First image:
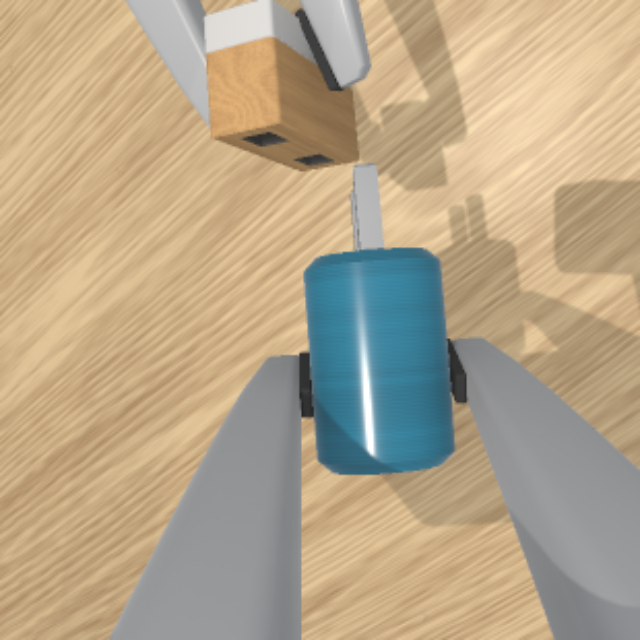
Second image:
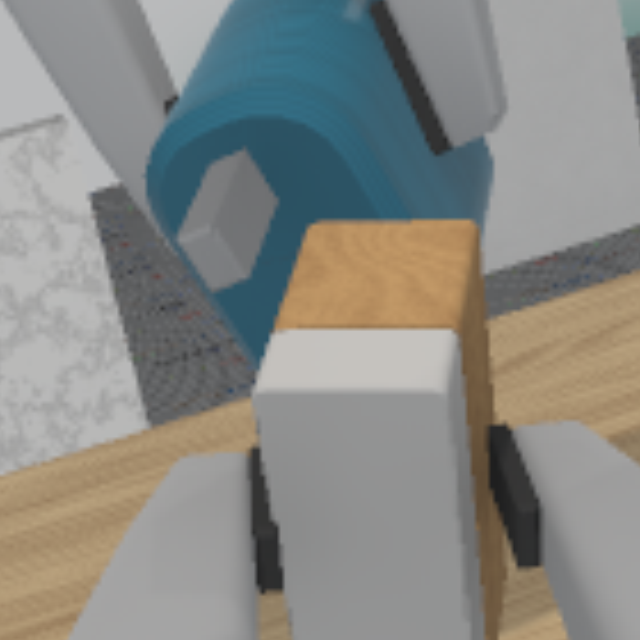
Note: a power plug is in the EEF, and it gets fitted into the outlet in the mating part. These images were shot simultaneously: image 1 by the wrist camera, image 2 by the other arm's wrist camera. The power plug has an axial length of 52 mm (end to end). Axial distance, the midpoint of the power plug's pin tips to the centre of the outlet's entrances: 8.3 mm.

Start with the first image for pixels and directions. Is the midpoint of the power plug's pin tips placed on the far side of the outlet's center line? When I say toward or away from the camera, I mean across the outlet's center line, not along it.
No

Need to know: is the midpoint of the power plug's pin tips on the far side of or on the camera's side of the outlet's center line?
Camera's side

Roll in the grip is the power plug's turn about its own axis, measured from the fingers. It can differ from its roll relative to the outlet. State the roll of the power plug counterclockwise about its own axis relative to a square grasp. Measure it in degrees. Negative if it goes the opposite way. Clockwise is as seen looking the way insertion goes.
0.0

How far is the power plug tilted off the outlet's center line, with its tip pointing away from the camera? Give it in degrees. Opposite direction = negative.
0.0

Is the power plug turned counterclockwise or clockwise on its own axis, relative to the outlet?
Clockwise

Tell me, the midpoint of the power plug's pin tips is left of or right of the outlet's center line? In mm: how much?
12.8 mm right

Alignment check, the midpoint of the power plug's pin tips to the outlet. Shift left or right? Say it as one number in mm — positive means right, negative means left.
-12.8

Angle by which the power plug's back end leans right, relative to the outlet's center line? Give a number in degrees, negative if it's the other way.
-0.5
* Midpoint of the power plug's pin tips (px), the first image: (362, 180)
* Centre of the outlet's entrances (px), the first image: (291, 150)
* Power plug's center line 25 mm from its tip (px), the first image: (373, 314)
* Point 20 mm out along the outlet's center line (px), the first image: (300, 251)
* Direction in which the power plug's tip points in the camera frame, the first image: [-0.07, -0.99, 0.10]
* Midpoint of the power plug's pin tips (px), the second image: (272, 354)
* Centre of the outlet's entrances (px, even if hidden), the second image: (413, 411)
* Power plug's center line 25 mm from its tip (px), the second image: (319, 218)
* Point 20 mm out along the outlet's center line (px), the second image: (439, 289)
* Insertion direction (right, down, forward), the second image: [-0.23, 0.52, -0.82]
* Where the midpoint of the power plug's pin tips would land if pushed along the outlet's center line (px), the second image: (255, 407)
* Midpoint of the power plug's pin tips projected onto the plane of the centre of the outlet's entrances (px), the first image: (357, 137)
